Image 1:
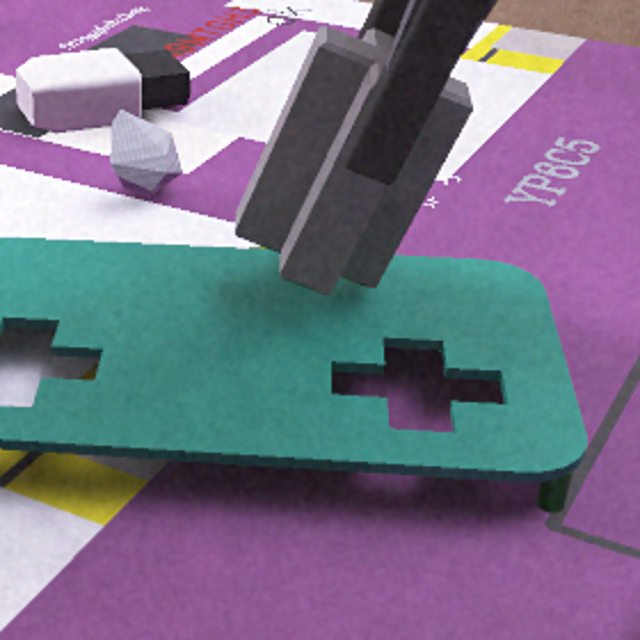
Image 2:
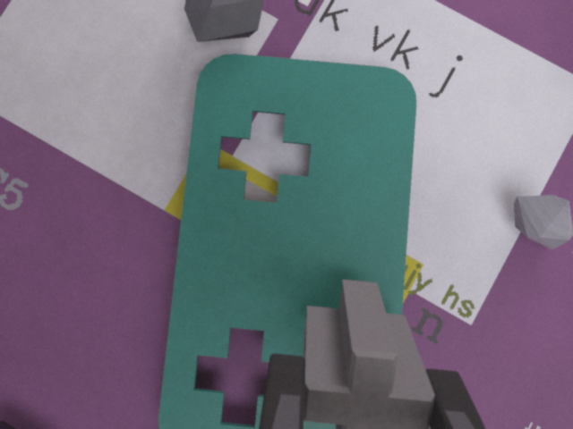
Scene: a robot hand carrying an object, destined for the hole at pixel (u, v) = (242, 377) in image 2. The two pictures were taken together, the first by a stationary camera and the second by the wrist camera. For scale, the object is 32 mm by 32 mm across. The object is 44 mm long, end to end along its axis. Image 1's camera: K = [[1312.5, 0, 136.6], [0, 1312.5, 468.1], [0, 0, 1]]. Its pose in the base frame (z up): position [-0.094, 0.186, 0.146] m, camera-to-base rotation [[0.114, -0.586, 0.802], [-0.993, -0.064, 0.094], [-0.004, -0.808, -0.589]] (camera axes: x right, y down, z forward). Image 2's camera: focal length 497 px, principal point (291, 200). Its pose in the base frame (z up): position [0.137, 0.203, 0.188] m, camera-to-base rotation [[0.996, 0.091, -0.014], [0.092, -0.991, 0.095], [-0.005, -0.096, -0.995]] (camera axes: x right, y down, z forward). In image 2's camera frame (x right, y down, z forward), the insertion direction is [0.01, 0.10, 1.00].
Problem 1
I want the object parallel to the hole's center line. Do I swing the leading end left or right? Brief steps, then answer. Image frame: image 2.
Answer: Leading end at (353, 324)
30 mm back along its center line: (362, 377)
If it were straight, that would be at (366, 340)
The difference has a component of 4.1 px left
At about 3.66 px/mm, that's 4.1 / 3.66 = 1.1 mm
Its rear end leans asin(1.1 / 30) = 2° that way, so its leading end points right
Answer: Left

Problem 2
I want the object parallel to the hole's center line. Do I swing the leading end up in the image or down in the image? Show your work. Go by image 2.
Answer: Leading end at (353, 324)
30 mm back along its center line: (362, 377)
If it were straight, that would be at (366, 340)
The difference has a component of 38.5 px down in the image
At about 3.75 px/mm, that's 38.5 / 3.75 = 10.3 mm
Its rear end leans asin(10.3 / 30) = 20° that way, so its leading end points up in the image
Answer: Down

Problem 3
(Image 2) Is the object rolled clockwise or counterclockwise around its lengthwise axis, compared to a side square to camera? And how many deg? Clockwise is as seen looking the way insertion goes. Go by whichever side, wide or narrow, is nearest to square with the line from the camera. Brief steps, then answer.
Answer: Across its leading end, its midline runs from (308, 319) to (398, 328)
Square to the camera, that would run from (309, 330) to (398, 318)
So it's rolled about 15° clockwise
Answer: 15° clockwise

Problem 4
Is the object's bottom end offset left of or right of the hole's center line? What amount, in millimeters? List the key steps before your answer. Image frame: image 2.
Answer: Leading end at (353, 324), hole at (242, 377)
Gap along the axis ≈ 8.3 mm
Pushed straight in, it lands at (350, 320)
Its miss has a component of 108.4 px right
Scale that way ≈ 2.88 px/mm
Offset = 108.4 / 2.88 = 37.6 mm
Answer: 37.6 mm right

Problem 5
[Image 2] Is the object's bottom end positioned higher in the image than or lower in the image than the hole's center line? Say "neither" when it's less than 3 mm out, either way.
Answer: Higher

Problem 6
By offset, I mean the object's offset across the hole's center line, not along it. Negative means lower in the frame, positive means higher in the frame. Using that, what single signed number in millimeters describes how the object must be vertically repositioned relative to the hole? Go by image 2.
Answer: -19.3 mm

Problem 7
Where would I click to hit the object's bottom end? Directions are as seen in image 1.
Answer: (303, 252)

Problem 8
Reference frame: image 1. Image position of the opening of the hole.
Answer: (417, 382)

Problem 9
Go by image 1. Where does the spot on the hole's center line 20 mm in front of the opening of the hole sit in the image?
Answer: (430, 289)

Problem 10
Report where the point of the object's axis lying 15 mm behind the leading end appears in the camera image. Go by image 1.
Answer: (333, 191)

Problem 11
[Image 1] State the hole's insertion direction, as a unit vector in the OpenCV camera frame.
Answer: [0.00, 0.81, 0.59]

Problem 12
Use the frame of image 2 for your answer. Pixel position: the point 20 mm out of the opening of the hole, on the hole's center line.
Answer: (235, 394)

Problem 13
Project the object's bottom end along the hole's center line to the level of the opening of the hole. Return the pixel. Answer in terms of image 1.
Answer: (300, 287)
